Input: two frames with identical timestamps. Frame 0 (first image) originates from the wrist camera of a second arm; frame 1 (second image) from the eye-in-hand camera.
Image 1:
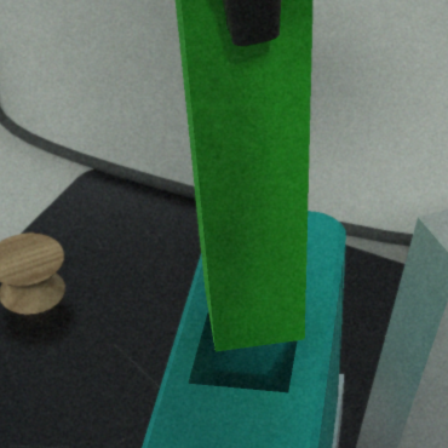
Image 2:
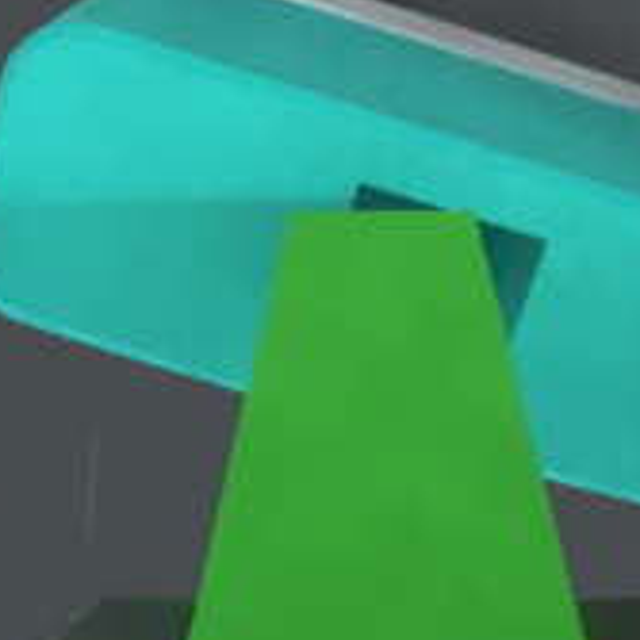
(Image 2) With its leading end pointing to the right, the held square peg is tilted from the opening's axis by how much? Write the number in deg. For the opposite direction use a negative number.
+0.6

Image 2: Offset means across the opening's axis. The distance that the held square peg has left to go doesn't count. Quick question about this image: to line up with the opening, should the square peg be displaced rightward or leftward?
It should be displaced rightward.

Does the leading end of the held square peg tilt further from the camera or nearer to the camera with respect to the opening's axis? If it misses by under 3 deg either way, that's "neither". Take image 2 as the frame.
neither

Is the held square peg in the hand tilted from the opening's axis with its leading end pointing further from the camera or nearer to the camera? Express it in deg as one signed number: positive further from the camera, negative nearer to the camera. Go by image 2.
+1.3

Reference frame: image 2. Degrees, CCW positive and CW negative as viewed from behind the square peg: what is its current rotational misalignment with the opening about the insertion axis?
18.1°

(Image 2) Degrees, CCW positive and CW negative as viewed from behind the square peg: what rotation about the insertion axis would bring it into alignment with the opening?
-18.1°

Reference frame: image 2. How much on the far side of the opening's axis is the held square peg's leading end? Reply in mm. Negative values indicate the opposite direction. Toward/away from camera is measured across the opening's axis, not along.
-2.5

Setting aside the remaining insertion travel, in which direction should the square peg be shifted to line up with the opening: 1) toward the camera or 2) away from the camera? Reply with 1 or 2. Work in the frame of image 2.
2
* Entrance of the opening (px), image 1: [245, 350]
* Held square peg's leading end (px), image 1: [253, 314]
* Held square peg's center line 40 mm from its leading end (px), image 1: [244, 111]
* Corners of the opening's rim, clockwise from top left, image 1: [207, 312], [301, 319], [288, 392], [187, 383]
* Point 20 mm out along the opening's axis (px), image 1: [238, 267]
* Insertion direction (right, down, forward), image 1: [0.10, 0.65, 0.75]
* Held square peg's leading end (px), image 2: [381, 297]
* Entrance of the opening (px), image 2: [423, 301]
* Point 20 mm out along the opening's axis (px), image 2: [434, 387]
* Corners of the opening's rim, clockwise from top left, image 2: [359, 181], [548, 240], [483, 414], [299, 360]
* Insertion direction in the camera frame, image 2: [-0.02, -0.18, 0.98]
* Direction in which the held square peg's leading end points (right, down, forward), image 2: [-0.01, -0.16, 0.99]
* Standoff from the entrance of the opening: 5.0 mm
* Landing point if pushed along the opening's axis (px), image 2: [380, 279]
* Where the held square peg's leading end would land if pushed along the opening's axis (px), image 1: [254, 333]

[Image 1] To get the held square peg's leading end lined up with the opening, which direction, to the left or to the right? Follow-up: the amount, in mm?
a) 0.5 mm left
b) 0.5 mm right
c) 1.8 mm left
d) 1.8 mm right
c

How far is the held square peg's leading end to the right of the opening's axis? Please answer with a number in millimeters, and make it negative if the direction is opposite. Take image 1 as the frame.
+1.8
